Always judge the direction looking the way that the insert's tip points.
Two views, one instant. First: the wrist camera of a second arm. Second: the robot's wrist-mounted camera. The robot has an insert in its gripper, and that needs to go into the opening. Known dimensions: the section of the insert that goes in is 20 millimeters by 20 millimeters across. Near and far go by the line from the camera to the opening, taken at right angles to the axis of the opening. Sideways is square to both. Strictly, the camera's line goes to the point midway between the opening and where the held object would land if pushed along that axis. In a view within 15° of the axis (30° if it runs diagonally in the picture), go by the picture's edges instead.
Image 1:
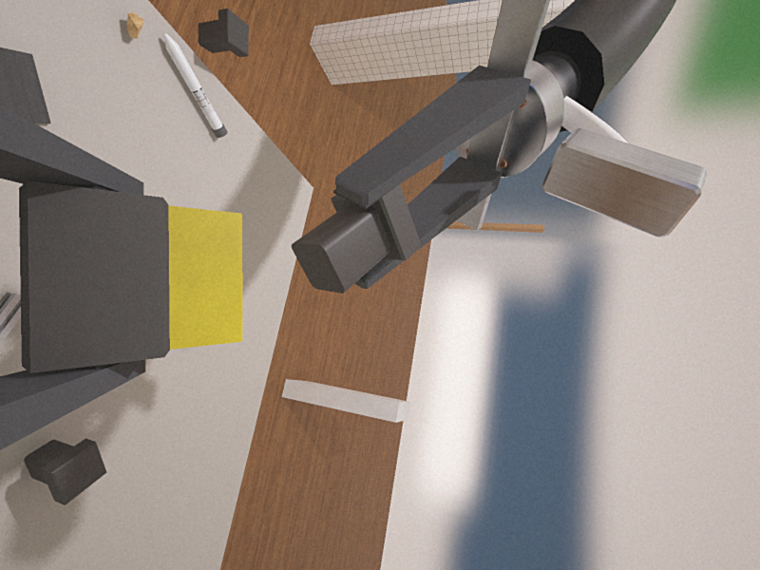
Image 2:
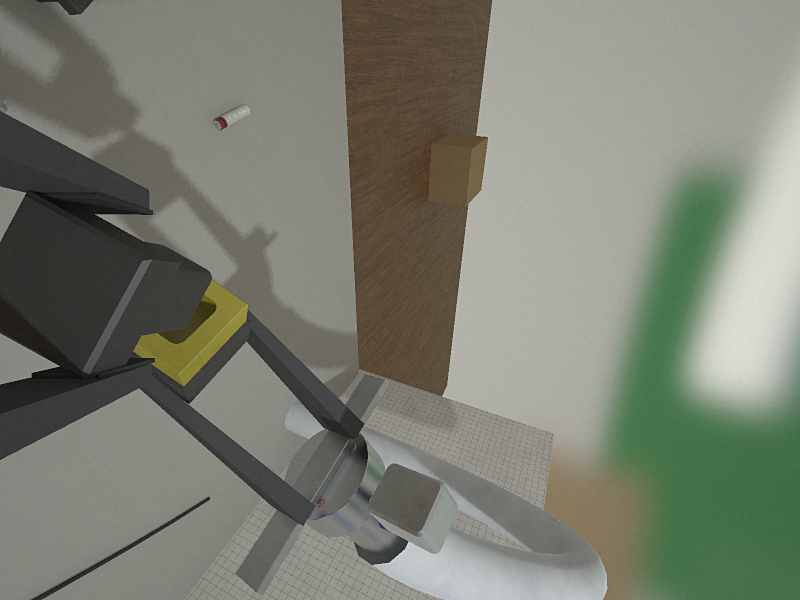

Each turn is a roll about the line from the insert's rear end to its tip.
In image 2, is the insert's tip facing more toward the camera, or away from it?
away
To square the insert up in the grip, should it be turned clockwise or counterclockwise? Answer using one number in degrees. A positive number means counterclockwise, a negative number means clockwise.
29.0
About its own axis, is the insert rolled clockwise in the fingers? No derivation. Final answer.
yes
